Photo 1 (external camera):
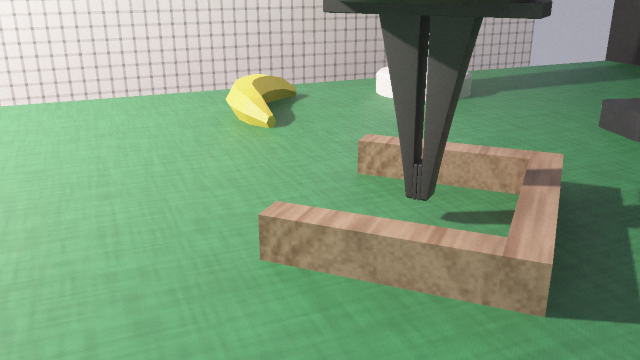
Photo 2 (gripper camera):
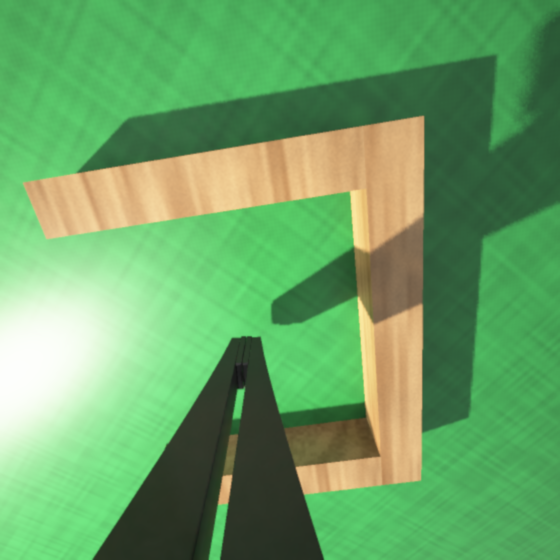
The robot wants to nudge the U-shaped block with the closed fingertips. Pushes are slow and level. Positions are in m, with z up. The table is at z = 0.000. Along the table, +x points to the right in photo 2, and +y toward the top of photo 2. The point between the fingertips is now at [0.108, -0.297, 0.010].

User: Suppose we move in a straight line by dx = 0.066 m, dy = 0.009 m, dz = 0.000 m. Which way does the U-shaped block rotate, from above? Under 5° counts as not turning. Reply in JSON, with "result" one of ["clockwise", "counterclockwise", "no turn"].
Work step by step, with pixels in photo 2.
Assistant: The push goes from [247, 347] to [434, 323].
In photo 2, it goes mostly right.
The center of mass is at [302, 339].
The push's line passes through the center of mass.
Pushing right, through the center of mass, slides it with almost no turn.
Answer: {"result": "no turn"}

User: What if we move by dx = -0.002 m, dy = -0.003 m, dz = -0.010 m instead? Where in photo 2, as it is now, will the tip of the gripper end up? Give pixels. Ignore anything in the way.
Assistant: [243, 340]

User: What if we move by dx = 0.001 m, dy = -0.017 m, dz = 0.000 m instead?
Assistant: [251, 386]
